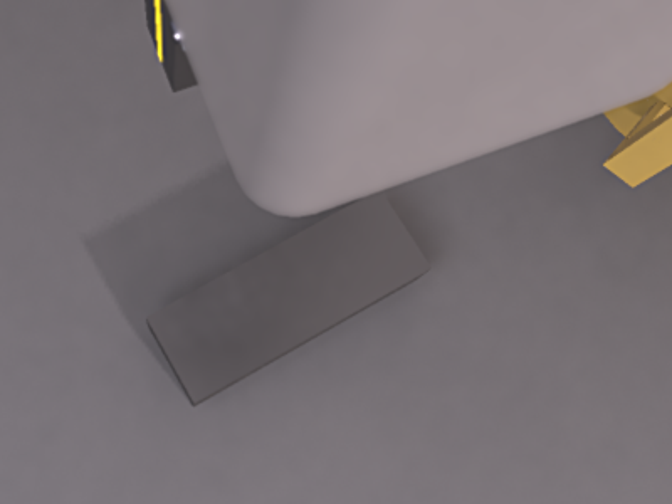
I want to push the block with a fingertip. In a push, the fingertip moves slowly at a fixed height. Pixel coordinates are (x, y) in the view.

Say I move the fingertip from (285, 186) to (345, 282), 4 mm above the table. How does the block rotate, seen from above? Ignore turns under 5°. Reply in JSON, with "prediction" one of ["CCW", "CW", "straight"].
{"prediction": "CW"}
